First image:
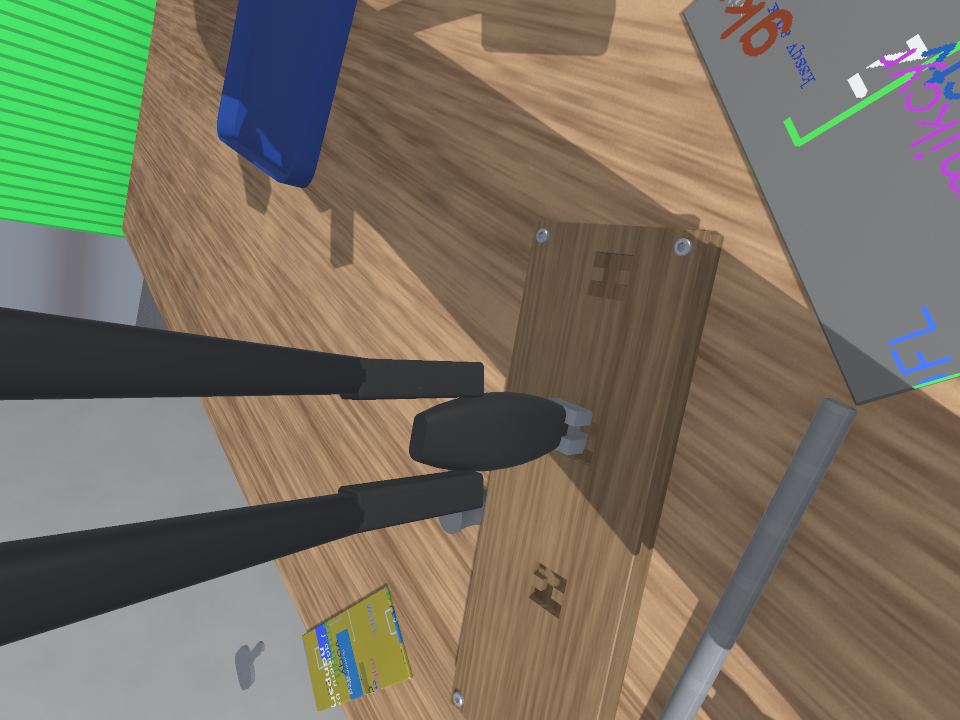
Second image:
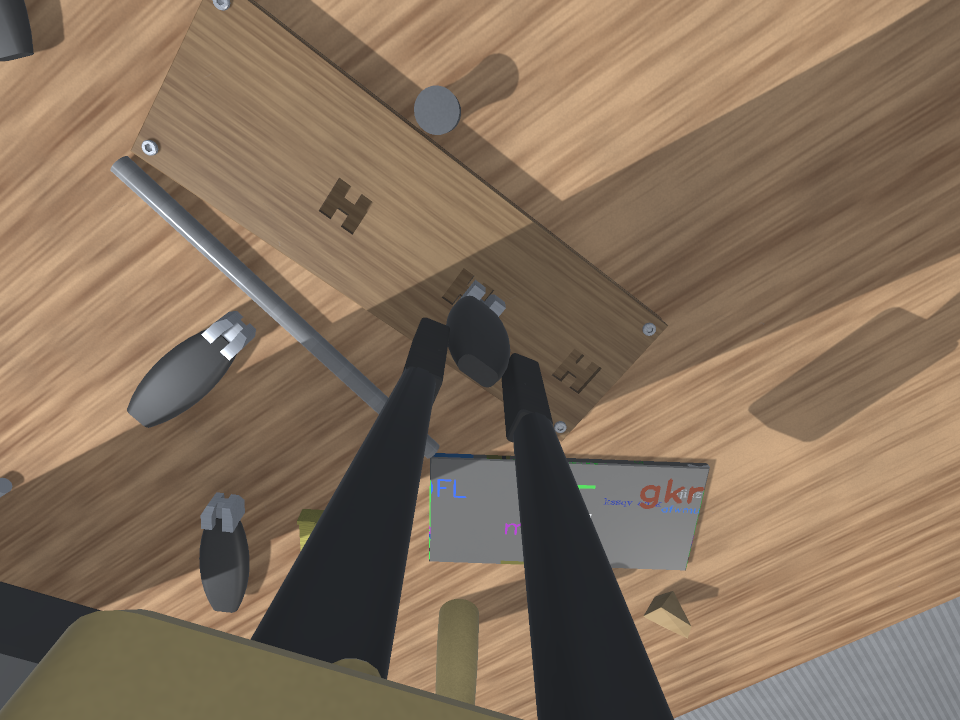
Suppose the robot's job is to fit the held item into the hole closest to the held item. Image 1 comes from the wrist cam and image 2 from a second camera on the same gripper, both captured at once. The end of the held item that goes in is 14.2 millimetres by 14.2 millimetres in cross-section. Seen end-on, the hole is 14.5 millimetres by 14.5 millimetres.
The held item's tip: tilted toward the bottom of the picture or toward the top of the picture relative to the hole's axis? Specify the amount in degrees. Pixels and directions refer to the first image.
0°

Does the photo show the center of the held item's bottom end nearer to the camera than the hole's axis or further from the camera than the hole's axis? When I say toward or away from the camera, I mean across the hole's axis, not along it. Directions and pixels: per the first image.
nearer

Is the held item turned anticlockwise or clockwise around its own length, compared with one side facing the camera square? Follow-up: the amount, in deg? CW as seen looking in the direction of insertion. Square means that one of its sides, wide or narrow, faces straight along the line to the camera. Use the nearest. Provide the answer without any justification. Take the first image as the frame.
22° clockwise

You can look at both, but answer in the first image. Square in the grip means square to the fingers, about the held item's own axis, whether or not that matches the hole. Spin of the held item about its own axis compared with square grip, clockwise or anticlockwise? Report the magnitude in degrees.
15° clockwise

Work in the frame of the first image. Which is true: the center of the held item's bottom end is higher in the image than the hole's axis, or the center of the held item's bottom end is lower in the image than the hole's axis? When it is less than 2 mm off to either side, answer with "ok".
higher

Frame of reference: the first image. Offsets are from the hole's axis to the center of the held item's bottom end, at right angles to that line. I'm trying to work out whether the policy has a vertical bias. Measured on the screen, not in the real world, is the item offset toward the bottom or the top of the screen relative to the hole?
Top

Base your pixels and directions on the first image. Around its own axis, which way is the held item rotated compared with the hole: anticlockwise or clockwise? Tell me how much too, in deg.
1° clockwise
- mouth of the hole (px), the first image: x=577, y=438
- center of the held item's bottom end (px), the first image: x=577, y=424
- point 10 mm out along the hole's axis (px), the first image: x=558, y=440
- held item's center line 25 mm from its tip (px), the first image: x=526, y=428
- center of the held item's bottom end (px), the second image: x=478, y=302
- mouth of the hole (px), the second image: x=467, y=293
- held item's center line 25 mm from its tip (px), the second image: x=478, y=323
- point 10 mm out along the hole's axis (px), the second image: x=467, y=301
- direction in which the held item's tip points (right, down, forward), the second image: [0.00, -0.38, 0.92]
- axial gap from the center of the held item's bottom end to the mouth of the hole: 1.4 mm
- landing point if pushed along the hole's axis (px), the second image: x=478, y=301
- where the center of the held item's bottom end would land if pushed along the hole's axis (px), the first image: x=579, y=424
